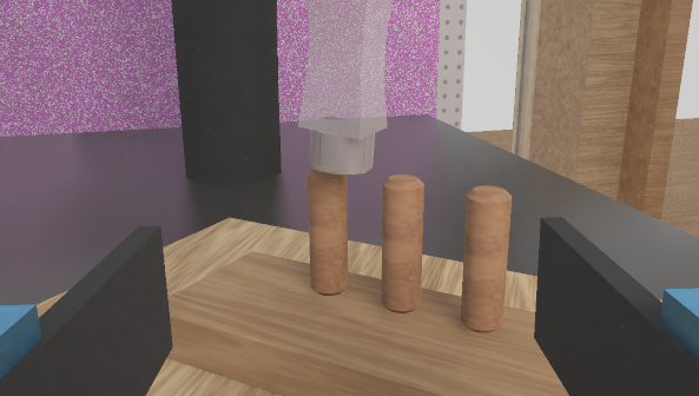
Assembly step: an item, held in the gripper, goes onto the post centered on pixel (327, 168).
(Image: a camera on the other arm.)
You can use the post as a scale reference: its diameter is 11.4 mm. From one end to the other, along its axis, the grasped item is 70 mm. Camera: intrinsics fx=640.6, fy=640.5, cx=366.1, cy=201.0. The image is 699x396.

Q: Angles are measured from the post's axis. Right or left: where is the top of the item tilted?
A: right
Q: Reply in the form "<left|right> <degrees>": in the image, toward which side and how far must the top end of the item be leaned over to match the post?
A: left 4
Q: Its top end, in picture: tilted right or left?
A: right
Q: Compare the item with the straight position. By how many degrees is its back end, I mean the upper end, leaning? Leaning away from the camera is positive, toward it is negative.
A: -4°
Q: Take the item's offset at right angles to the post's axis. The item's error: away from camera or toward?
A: Toward the camera.
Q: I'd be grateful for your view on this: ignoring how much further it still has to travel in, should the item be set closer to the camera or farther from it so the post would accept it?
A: farther
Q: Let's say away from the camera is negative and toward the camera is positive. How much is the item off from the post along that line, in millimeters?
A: +13.1 mm
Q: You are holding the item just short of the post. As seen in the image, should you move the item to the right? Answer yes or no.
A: No
